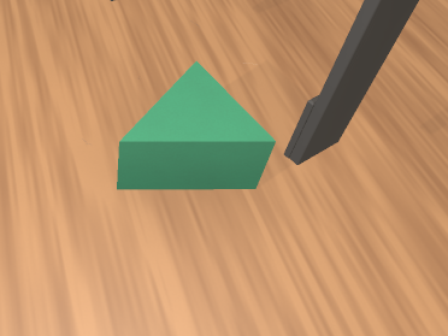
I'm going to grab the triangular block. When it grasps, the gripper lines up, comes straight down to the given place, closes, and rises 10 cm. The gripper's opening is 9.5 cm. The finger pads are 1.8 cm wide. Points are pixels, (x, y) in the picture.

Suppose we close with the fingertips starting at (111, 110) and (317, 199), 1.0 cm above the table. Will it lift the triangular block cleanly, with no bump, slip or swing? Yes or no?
Yes
